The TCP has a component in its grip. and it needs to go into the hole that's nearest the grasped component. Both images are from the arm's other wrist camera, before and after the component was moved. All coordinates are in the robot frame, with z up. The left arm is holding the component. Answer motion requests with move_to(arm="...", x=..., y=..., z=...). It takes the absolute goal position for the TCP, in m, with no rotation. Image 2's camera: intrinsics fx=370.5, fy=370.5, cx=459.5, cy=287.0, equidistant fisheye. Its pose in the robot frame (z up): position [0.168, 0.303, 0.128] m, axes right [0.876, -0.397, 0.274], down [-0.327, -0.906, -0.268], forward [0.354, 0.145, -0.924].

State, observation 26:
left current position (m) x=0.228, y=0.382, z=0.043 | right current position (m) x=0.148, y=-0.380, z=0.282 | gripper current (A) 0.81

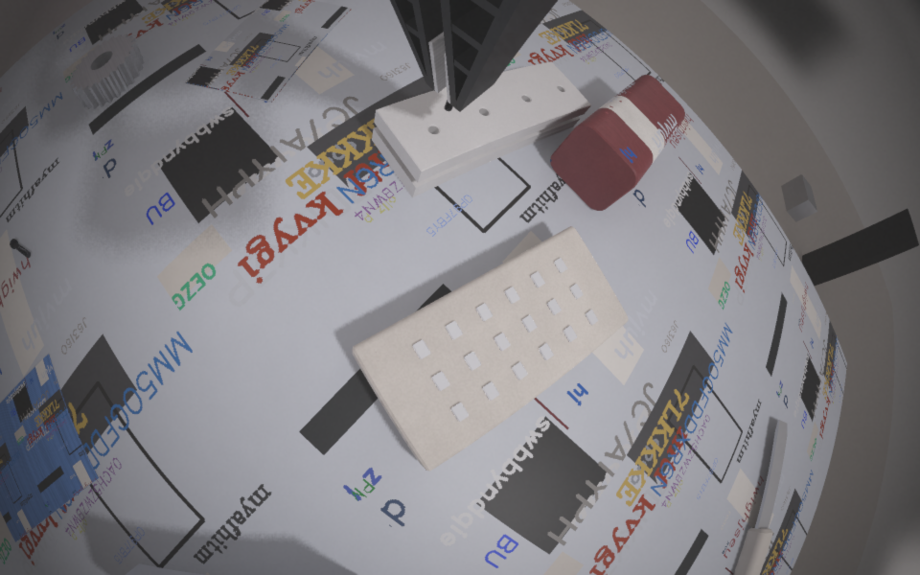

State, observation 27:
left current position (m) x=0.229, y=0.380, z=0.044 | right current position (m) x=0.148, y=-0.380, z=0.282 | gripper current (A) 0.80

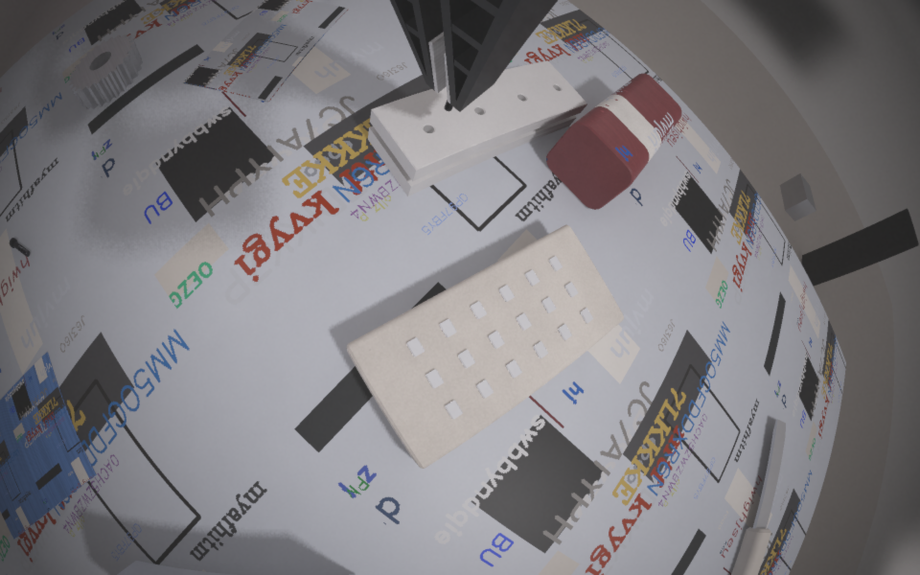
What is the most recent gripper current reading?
0.80 A
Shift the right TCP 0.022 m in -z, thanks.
move_to(arm="right", x=0.148, y=-0.380, z=0.260)
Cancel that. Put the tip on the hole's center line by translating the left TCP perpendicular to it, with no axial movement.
move_to(arm="left", x=0.225, y=0.381, z=0.044)
